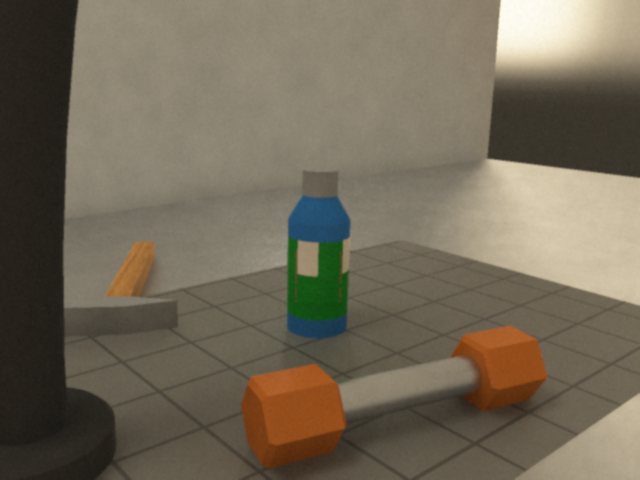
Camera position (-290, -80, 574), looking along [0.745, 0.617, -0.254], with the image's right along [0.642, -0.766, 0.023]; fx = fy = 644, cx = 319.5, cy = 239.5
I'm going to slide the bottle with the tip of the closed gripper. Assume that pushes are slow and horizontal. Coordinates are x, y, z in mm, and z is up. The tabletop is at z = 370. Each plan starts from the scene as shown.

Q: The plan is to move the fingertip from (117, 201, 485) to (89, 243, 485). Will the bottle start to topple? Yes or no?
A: Yes

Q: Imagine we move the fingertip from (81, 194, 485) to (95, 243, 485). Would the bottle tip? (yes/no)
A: yes
